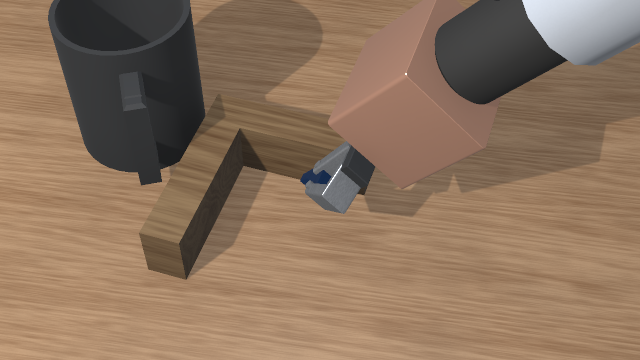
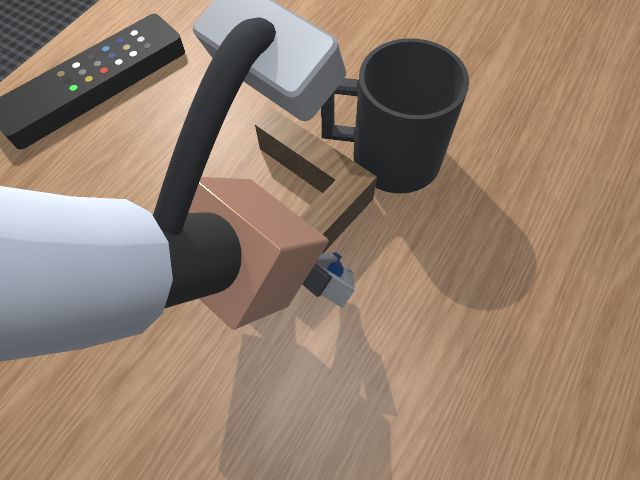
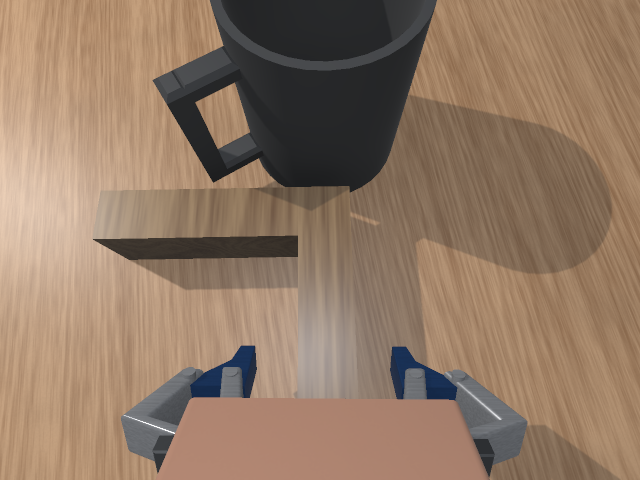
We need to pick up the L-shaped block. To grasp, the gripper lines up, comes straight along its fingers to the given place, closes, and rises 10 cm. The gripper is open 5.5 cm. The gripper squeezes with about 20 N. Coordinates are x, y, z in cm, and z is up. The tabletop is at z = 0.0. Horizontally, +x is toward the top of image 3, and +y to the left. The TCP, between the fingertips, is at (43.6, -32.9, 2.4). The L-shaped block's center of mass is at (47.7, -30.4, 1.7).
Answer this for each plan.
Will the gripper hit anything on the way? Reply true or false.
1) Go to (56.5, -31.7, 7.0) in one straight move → true
